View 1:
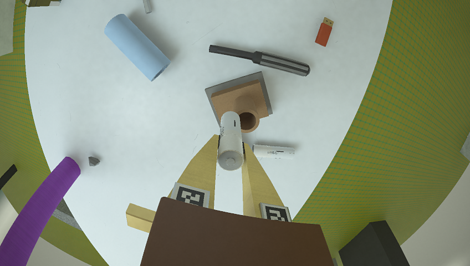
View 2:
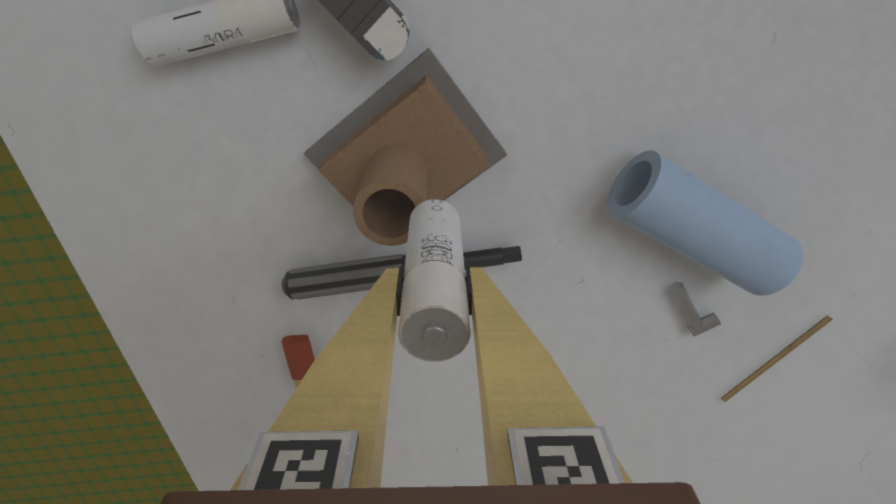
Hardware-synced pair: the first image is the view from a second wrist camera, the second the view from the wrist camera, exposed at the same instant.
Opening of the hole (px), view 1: [246, 121]
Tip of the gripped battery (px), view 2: [434, 222]
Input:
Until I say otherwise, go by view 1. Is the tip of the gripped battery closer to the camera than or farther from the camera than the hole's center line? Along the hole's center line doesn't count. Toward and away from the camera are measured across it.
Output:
Closer
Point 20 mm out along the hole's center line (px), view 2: [384, 238]
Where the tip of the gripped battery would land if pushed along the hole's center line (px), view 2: [434, 213]
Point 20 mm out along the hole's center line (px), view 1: [247, 130]
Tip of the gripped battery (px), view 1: [230, 119]
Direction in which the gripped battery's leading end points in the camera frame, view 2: [-0.02, -0.49, 0.87]
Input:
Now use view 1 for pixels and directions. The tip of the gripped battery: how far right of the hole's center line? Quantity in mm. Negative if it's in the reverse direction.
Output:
-16
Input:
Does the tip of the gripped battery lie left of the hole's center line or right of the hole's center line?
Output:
Left
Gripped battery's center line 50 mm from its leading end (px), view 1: [230, 148]
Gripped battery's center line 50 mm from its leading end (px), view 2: [434, 300]
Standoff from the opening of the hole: 8 mm
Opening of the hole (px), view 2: [389, 214]
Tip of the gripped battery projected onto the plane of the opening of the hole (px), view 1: [230, 116]
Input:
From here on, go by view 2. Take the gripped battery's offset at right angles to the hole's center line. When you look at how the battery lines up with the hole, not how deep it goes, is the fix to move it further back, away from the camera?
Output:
Yes
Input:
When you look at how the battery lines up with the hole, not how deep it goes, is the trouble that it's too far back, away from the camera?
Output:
No
